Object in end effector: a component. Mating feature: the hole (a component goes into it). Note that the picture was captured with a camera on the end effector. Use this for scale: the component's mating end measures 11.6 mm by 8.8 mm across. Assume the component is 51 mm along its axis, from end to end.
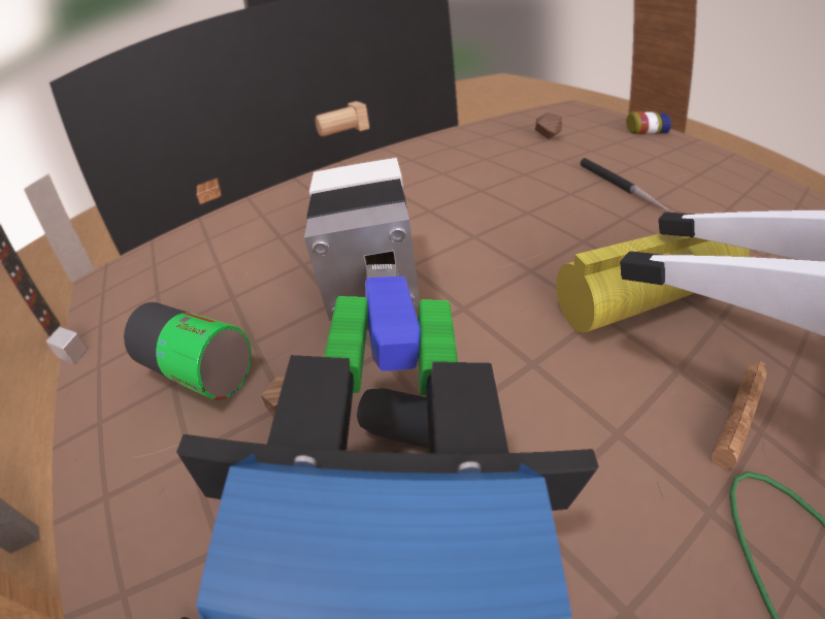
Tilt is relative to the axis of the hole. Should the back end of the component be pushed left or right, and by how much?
Left, 2°

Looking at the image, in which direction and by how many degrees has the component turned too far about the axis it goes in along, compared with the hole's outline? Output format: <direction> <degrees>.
clockwise 10

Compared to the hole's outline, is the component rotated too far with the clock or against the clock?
with

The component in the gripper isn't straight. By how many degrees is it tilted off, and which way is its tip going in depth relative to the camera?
4°, tip away from the camera

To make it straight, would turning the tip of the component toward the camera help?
Yes
